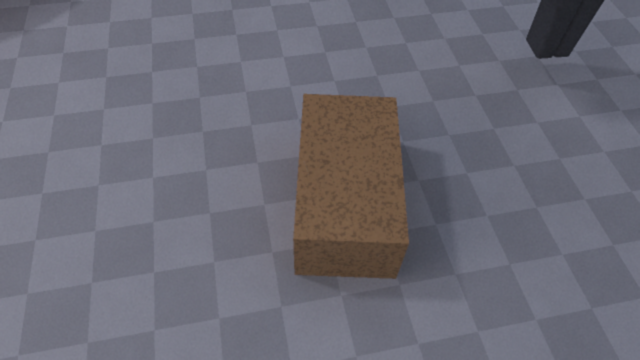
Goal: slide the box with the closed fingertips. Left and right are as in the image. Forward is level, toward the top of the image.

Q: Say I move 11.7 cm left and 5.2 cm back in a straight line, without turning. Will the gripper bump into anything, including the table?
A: Yes.
